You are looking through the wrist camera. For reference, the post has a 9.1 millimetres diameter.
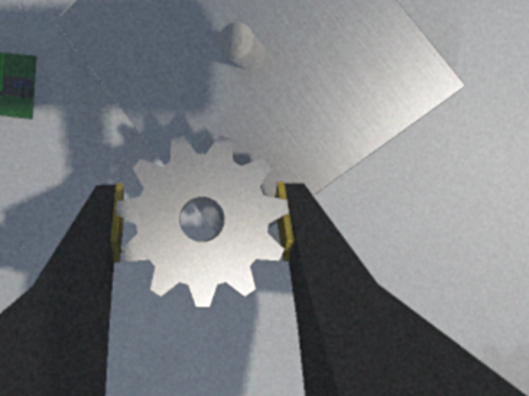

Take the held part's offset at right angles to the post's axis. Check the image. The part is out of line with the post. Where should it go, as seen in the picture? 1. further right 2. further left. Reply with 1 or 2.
1

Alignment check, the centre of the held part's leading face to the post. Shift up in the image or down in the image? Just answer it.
Up

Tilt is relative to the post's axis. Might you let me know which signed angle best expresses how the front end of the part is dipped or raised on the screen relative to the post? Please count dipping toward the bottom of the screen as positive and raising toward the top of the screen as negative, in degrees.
+11°

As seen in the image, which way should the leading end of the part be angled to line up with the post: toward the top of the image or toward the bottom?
top

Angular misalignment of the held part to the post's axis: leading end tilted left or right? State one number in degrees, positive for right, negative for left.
-15

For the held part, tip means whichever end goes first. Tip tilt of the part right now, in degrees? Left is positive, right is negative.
+15°

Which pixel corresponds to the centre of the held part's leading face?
[199, 221]

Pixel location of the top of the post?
[235, 40]

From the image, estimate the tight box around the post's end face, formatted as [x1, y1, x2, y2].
[217, 22, 253, 58]

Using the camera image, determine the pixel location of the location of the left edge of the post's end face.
[217, 41]

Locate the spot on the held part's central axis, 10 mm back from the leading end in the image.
[201, 220]

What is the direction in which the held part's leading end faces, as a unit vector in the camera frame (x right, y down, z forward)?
[0.01, 0.05, 1.00]

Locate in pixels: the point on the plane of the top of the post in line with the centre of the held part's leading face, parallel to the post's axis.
[217, 208]
